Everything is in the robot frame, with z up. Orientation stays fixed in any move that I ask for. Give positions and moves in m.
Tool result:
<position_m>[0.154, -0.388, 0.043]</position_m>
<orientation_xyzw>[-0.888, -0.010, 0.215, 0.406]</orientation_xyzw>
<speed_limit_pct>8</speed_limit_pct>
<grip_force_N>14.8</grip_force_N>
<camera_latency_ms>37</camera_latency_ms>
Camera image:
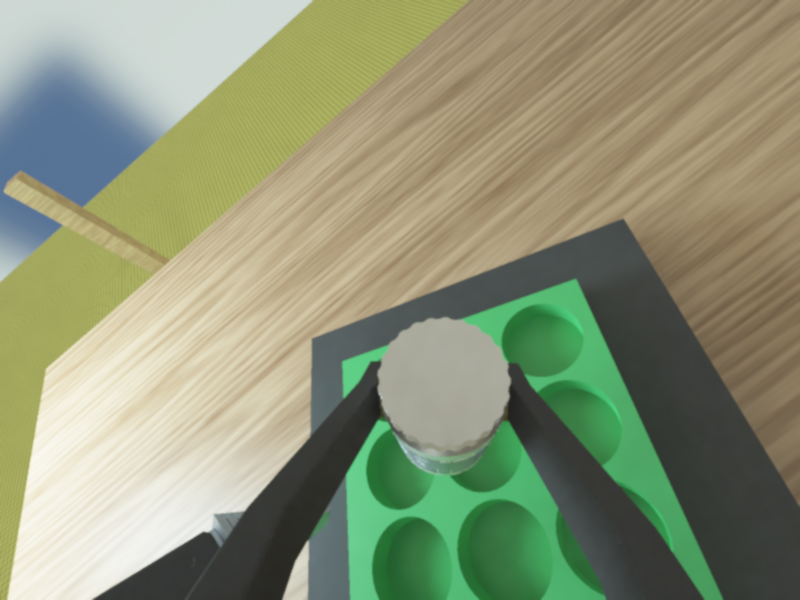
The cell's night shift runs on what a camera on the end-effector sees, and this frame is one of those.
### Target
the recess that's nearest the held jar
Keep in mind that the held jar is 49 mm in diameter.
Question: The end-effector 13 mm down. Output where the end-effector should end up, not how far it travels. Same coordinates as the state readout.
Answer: [0.154, -0.388, 0.030]

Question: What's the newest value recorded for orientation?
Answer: [-0.888, -0.010, 0.215, 0.406]
